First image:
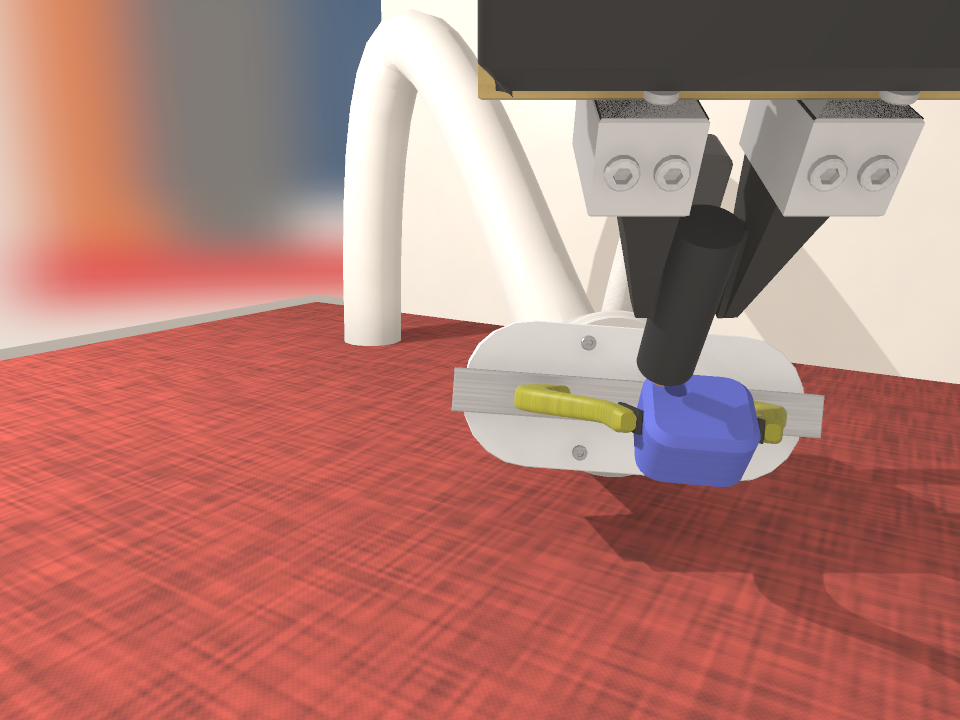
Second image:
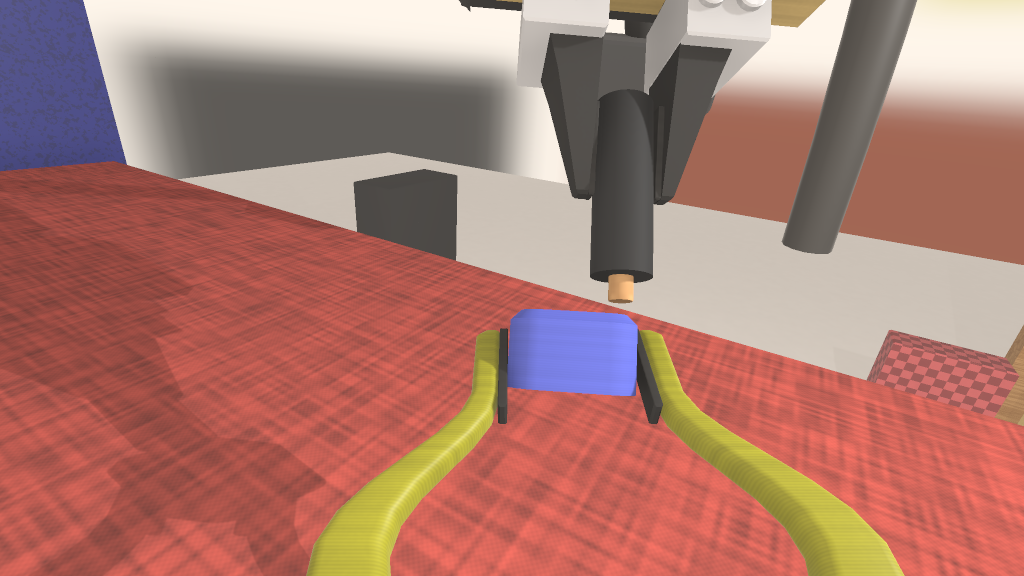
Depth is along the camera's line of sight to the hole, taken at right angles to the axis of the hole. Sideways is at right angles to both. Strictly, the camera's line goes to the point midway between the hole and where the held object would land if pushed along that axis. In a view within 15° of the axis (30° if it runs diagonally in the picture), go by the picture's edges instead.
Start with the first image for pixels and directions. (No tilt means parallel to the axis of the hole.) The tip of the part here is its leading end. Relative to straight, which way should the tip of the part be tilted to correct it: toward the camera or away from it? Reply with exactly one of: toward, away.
toward
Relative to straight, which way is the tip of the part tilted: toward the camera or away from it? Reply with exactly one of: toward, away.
away
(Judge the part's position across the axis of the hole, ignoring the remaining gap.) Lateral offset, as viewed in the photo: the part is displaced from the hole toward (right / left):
Left
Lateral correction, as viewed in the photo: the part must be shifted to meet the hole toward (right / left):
Right
